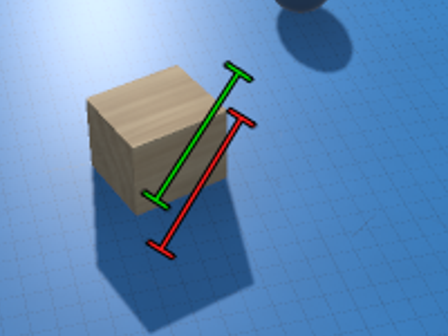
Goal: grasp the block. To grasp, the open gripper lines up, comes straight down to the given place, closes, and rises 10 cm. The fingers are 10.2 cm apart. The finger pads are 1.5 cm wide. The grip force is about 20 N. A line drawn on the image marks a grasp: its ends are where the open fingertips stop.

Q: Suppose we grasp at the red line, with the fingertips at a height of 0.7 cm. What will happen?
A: It slips out as the fingers close.
